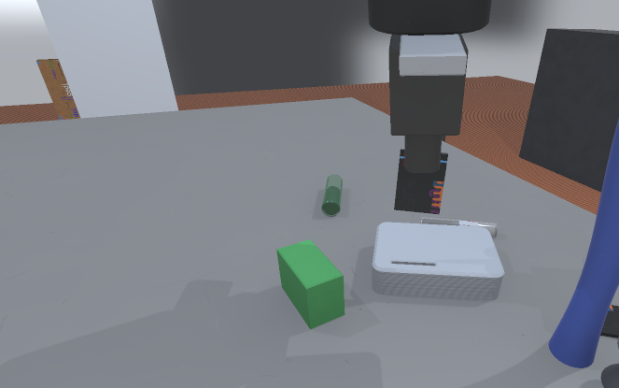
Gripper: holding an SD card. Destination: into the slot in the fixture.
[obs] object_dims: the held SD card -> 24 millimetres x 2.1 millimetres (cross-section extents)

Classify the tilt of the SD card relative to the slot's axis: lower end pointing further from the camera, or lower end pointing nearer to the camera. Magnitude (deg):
nearer, 10°
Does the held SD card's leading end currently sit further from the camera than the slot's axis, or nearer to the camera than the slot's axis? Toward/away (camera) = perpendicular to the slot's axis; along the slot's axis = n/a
further
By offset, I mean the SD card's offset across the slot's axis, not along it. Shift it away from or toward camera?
Toward
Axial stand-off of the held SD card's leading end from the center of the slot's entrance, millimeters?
30 mm
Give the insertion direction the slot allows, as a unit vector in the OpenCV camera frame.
[-0.04, 0.86, 0.51]
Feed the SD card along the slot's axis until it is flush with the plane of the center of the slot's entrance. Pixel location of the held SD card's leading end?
[412, 257]
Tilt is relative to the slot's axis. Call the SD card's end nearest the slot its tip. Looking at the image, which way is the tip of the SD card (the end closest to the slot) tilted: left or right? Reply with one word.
left
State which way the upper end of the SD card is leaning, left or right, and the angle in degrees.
Right, 3 degrees
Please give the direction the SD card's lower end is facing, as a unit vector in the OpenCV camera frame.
[-0.10, 0.93, 0.35]
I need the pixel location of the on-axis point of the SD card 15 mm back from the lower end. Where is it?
[420, 184]
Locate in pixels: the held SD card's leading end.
[416, 211]
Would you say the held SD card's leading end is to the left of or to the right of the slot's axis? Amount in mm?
left, 1 mm
